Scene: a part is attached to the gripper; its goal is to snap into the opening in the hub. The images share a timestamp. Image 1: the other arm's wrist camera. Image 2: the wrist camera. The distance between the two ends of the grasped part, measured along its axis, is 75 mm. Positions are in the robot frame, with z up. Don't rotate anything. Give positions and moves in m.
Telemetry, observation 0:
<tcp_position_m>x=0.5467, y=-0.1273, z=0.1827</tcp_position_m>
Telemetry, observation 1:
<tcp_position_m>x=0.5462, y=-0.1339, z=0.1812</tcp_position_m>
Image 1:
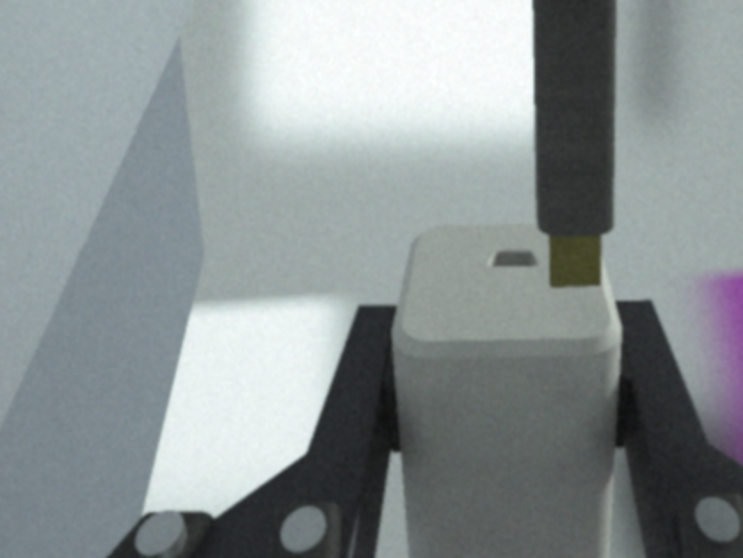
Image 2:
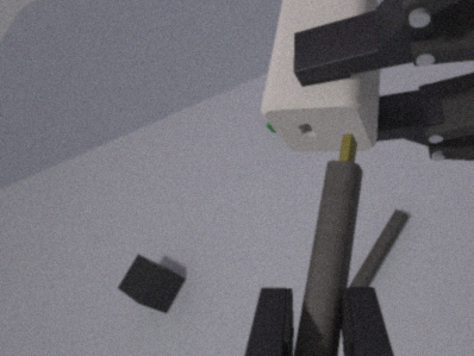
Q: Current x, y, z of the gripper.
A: x=0.5462, y=-0.1339, z=0.1812
